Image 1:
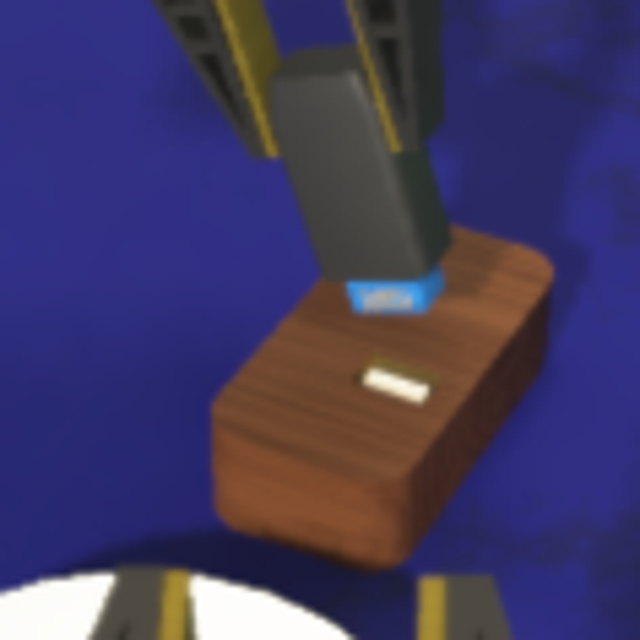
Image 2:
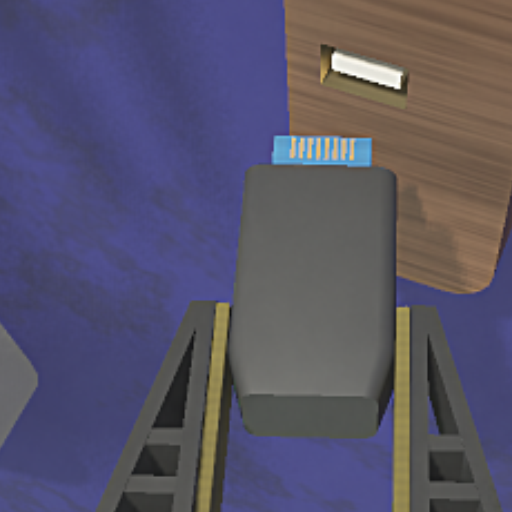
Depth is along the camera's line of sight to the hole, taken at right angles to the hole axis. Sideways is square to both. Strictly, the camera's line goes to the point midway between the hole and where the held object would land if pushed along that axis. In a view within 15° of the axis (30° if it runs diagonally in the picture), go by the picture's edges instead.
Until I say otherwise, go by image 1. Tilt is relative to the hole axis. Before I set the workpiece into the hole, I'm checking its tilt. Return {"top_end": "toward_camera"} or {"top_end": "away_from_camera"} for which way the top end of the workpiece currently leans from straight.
{"top_end": "away_from_camera"}
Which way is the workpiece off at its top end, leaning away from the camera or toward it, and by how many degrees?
Away from the camera, 7°
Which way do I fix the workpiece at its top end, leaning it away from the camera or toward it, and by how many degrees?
Toward the camera, 7°
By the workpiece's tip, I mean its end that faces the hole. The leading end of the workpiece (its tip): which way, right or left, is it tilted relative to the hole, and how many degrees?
Right, 18°
